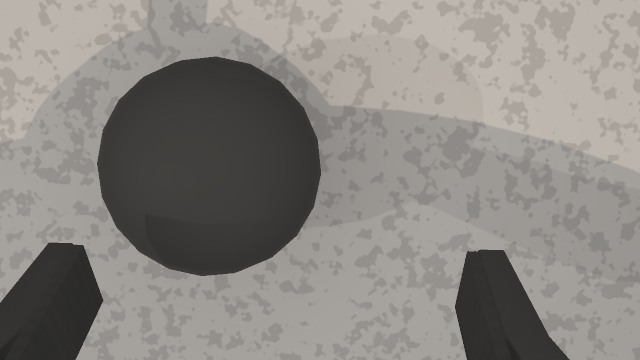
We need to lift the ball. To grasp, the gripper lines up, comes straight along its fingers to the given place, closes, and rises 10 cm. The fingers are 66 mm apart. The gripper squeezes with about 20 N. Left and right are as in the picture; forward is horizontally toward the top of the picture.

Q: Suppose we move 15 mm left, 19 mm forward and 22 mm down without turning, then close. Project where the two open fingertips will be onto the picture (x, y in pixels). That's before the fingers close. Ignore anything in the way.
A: (67, 159) and (366, 163)

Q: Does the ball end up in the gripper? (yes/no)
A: yes
